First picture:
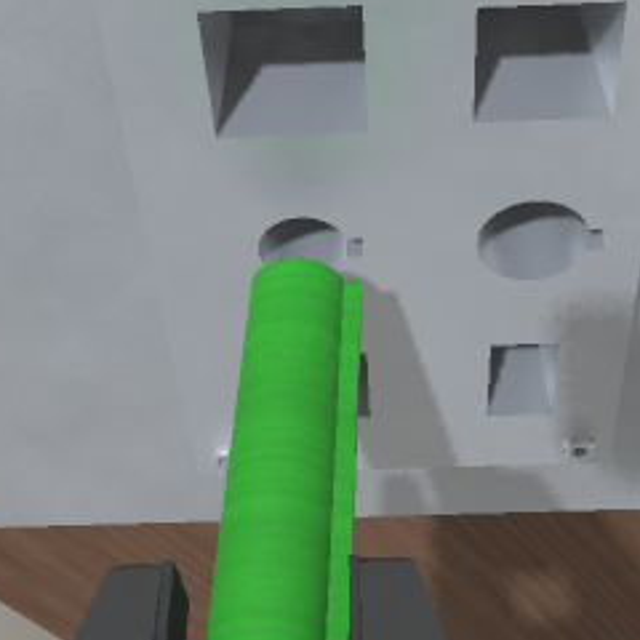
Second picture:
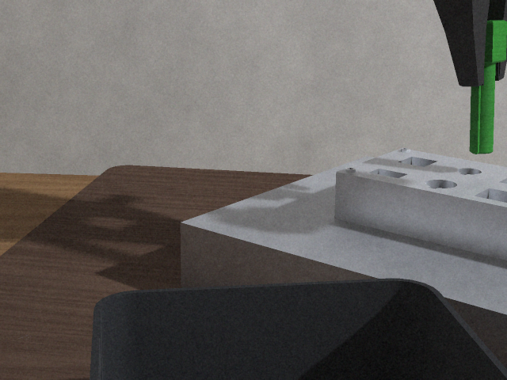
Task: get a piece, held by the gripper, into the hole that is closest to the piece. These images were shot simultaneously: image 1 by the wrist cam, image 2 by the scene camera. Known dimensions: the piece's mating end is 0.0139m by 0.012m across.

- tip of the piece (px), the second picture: (481, 152)
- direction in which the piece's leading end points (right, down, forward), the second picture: [0.03, 0.98, 0.20]
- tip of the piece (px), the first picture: (299, 283)
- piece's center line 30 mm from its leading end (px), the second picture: (482, 94)
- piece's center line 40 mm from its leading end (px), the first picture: (269, 616)
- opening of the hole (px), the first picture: (303, 250)
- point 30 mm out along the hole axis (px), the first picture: (296, 441)
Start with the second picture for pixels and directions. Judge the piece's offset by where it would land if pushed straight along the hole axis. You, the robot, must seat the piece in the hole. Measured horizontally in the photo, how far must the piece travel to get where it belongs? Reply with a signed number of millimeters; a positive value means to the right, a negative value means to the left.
-5 mm
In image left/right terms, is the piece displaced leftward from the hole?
No
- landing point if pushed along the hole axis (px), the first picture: (301, 219)
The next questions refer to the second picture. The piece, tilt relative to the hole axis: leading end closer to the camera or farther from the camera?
closer
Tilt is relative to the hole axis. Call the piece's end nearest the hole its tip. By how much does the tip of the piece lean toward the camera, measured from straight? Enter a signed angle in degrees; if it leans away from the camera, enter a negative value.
4°
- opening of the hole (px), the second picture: (469, 171)
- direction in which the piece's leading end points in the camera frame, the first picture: [0.04, -0.65, 0.75]
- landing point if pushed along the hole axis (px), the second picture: (479, 173)
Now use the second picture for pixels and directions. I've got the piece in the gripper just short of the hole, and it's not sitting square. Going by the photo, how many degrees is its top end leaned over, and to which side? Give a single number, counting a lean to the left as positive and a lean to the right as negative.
3°
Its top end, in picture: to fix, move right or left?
right
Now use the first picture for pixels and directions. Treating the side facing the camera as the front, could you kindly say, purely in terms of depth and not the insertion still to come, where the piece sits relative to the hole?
In front of it
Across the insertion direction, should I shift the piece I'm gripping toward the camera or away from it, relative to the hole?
I should shift it away from the camera.
